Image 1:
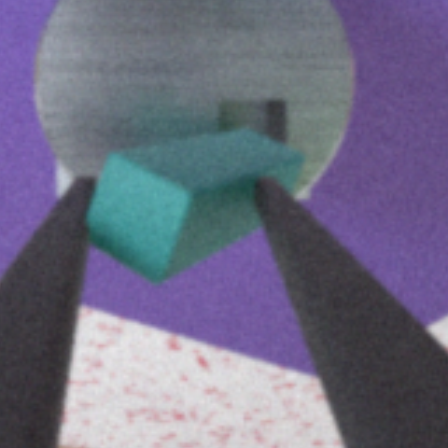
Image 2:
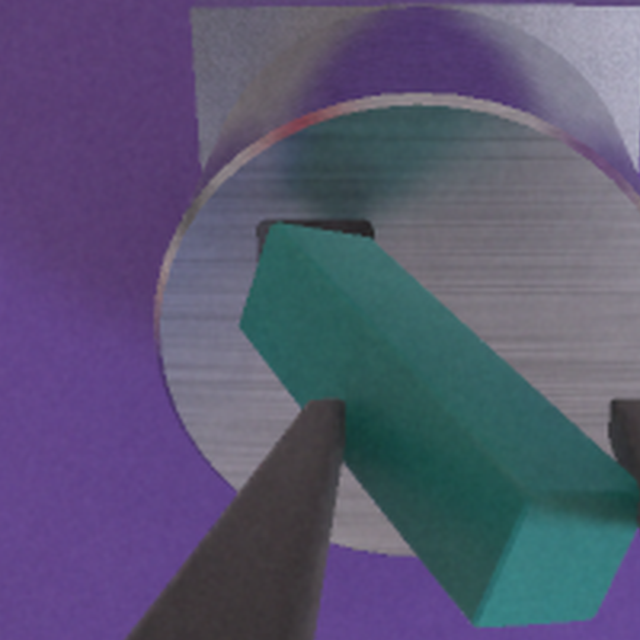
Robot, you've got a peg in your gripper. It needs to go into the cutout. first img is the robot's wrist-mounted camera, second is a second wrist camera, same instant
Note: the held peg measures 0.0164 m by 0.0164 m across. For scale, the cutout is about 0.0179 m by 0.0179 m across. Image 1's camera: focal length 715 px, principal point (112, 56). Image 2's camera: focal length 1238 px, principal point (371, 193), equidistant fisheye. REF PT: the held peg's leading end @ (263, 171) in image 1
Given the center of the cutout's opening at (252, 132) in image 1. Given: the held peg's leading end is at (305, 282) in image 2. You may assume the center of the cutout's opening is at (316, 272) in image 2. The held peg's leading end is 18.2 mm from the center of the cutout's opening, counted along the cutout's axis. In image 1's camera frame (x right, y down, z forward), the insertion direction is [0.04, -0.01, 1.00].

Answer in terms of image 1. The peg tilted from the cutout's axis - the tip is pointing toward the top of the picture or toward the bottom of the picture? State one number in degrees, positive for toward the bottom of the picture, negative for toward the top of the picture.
2
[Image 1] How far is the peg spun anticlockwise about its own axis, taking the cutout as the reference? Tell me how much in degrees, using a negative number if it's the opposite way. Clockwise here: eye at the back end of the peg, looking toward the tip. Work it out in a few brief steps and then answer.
Across its tip, its midline runs from (252, 201) to (274, 142)
Matched to the cutout, that would run from (263, 204) to (263, 139)
So it's rolled about 21° clockwise
Answer: -21
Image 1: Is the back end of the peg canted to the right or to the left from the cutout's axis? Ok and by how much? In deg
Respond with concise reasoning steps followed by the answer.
Tip at (263, 171)
50 mm back along its center line: (172, 203)
If it were straight, that would be at (312, 222)
The difference has a component of 135.2 px to the left
At about 5.76 px/mm, that's 135.2 / 5.76 = 23.5 mm
Its back end leans asin(23.5 / 50) = 28° that way, so its tip points to the right
Answer: left, 28°
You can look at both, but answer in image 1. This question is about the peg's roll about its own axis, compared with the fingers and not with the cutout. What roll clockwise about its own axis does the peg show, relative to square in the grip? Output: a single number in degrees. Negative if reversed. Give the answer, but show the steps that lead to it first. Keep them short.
Across its tip, its midline runs from (252, 201) to (274, 142)
Square in the fingers, that would run from (263, 204) to (263, 139)
So it's rolled about 22° clockwise
Answer: 22
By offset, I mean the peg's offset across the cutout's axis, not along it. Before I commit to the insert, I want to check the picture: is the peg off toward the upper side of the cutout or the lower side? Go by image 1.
It's off toward the lower side in the picture.
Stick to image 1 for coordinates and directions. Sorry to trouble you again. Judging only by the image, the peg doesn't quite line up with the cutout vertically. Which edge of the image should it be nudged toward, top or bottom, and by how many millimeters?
Top, 7.3 mm
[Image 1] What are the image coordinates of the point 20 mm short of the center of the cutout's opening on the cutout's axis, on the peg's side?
(265, 142)
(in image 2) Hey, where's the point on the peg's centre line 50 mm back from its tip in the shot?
(490, 481)
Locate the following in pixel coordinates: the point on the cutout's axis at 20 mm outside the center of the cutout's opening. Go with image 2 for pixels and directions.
(305, 335)
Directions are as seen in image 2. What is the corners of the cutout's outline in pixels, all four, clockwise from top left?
(255, 218), (373, 218), (375, 323), (262, 322)
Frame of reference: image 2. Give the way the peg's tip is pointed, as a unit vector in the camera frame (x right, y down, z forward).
[-0.44, -0.37, 0.82]
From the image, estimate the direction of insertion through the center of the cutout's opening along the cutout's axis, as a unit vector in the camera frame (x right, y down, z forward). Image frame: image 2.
[0.04, -0.38, 0.92]
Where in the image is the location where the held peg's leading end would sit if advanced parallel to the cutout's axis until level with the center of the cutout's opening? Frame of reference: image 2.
(315, 228)
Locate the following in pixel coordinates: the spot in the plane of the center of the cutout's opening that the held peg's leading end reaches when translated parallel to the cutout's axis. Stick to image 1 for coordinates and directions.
(251, 160)
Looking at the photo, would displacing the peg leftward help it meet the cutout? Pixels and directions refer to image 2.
No
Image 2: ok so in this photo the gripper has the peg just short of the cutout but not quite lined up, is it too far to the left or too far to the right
too far to the left
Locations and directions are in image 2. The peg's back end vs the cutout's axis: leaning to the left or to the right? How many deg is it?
right, 28°
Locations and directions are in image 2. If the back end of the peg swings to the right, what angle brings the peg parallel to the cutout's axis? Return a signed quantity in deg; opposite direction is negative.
-28
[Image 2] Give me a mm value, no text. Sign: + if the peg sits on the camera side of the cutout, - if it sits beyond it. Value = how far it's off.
7.2
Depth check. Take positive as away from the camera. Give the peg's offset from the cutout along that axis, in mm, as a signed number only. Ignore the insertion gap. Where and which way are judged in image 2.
-7.2
